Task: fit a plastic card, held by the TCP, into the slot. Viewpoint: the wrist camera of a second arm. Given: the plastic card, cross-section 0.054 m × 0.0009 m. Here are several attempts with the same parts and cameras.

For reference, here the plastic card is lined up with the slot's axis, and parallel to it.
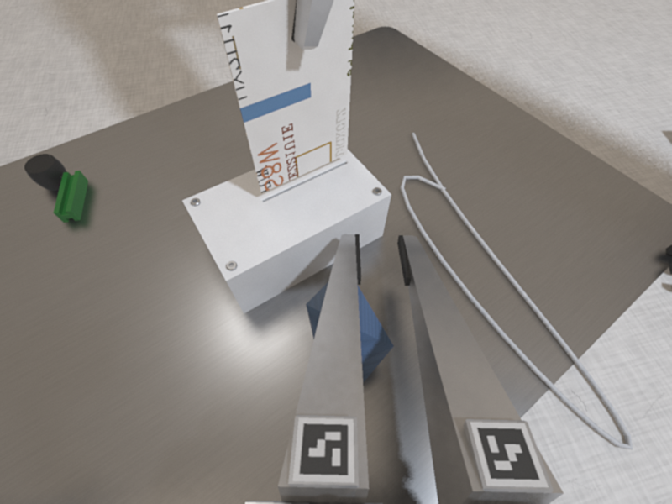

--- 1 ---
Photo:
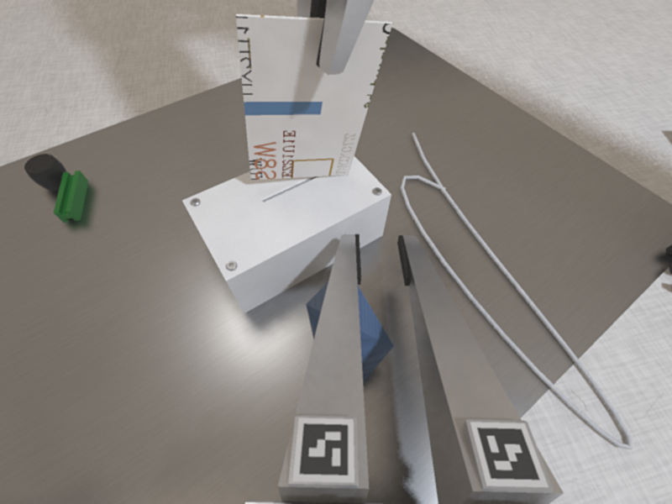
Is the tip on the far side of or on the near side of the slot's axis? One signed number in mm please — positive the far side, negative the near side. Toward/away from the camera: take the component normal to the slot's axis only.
0

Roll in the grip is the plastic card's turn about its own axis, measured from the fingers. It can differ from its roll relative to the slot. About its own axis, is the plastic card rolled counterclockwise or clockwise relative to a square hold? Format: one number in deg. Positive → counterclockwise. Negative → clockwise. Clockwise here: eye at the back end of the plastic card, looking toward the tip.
-22

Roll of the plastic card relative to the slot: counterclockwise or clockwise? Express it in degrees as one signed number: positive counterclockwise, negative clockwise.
-22

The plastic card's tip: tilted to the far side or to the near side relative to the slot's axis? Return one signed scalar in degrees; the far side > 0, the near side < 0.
6
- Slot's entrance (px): [306, 180]
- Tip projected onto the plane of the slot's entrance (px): [301, 181]
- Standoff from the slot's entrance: 3 mm

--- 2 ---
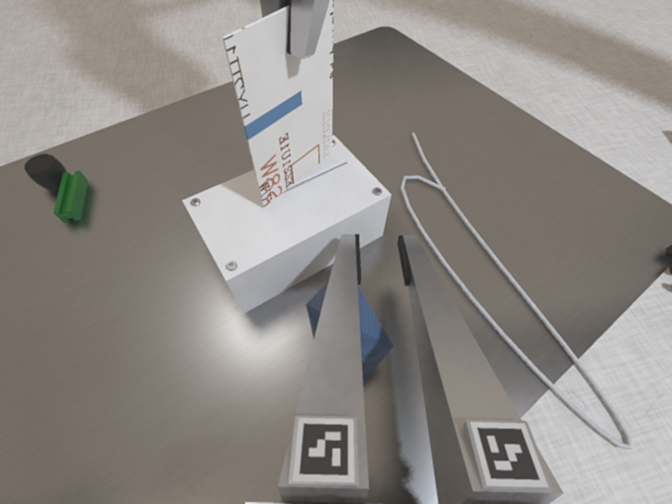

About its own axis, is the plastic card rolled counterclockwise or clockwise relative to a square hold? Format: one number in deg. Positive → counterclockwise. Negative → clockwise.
-4

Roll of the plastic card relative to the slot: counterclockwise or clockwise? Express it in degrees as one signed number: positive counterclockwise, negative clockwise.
16

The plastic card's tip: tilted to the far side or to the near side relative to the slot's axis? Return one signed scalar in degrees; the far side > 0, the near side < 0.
0
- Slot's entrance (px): [306, 180]
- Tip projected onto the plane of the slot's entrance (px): [299, 180]
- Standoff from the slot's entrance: 1 mm

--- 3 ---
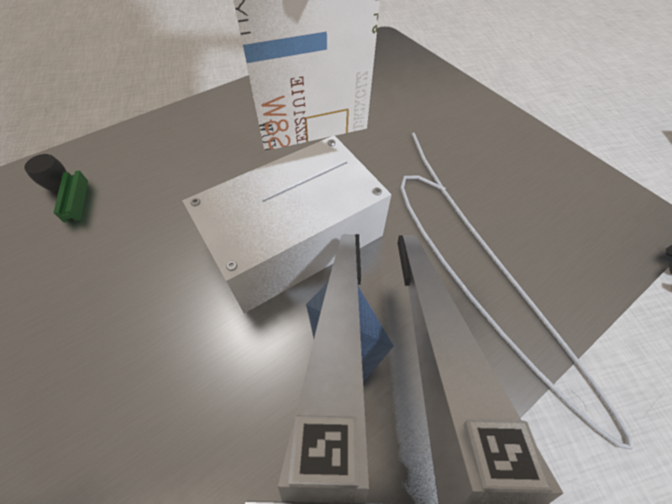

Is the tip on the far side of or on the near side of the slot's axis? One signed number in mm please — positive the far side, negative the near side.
4

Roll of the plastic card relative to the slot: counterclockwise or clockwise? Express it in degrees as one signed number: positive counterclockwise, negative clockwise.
-14

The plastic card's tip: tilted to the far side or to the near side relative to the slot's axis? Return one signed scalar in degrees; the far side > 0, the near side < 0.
0
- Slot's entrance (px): [306, 180]
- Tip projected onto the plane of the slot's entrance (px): [318, 175]
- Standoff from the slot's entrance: 26 mm

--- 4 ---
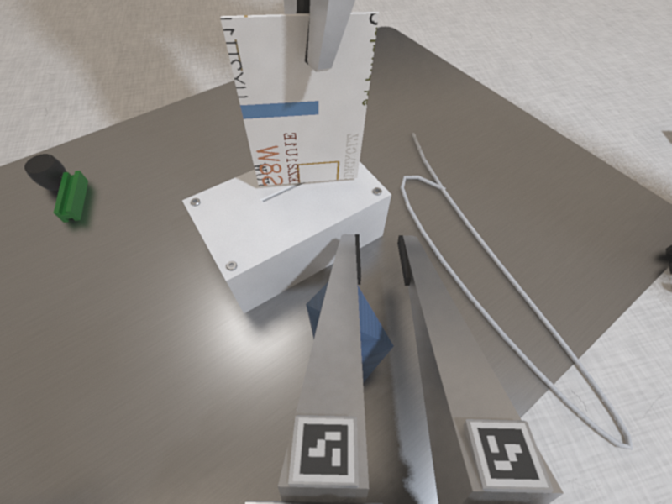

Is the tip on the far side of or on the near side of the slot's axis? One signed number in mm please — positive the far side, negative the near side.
-4

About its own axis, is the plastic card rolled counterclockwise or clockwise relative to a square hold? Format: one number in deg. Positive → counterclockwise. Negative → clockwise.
-25

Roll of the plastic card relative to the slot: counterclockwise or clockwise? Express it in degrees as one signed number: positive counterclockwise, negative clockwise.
-25

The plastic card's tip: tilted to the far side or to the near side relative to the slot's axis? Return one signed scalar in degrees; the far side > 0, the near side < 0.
2
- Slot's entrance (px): [306, 180]
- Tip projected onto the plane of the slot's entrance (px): [308, 185]
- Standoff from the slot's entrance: 3 mm

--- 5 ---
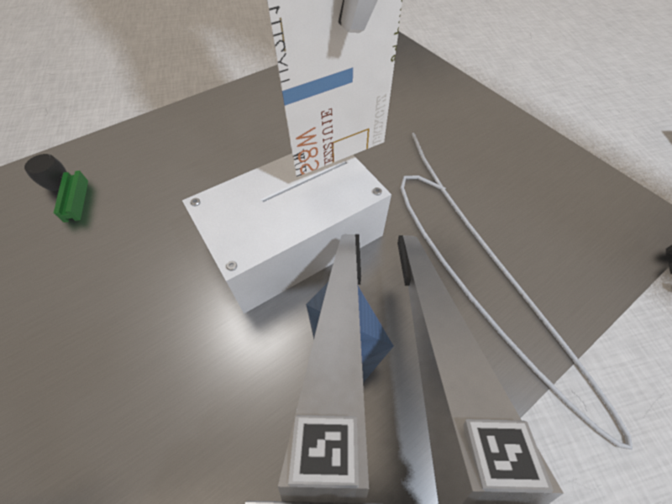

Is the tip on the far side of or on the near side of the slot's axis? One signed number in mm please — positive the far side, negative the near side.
6

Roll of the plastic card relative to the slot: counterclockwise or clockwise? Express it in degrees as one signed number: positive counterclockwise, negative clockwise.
-5

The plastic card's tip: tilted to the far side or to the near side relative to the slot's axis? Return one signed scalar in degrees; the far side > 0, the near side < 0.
2
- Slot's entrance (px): [306, 180]
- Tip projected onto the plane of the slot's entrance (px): [340, 172]
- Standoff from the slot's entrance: 11 mm

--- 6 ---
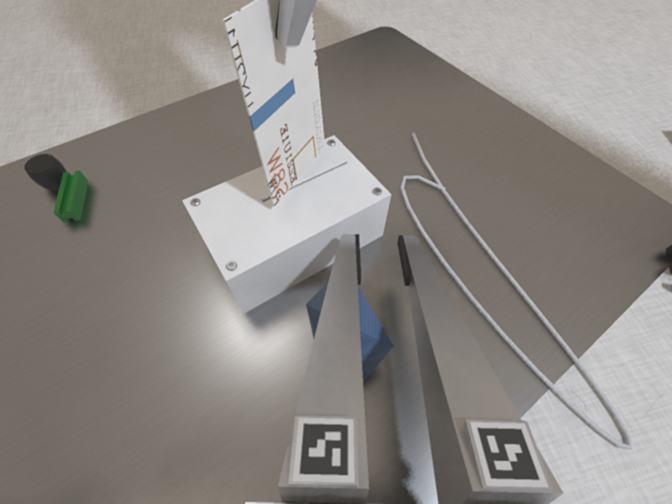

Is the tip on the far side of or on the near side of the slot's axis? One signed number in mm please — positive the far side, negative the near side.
1

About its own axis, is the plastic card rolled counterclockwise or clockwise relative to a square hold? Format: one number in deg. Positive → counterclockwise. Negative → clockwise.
29

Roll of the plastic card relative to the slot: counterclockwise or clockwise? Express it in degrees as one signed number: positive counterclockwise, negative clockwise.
29

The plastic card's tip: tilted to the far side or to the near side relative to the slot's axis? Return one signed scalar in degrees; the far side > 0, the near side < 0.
-6
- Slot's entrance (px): [306, 180]
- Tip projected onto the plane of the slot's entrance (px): [301, 178]
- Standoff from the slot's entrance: 4 mm

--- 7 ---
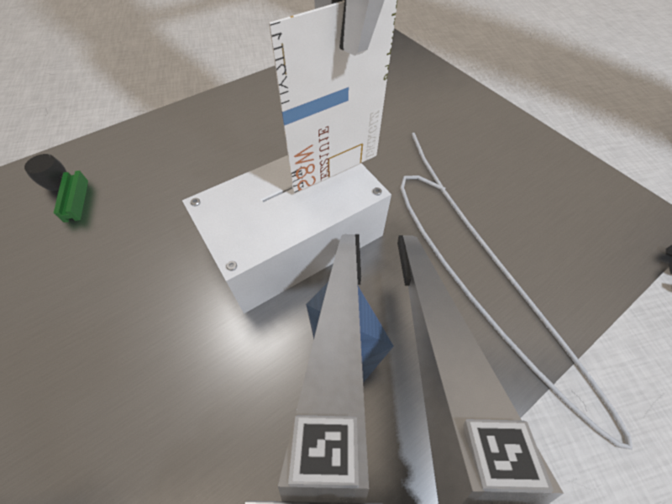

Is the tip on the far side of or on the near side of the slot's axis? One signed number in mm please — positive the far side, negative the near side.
2

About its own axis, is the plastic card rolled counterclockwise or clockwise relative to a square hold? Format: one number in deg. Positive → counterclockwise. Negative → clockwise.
-14

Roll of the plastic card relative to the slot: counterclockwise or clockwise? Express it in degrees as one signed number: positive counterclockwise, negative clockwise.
-1

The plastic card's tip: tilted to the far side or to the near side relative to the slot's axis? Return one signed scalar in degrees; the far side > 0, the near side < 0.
1
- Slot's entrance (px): [306, 180]
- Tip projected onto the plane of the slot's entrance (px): [336, 177]
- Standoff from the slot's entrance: 3 mm
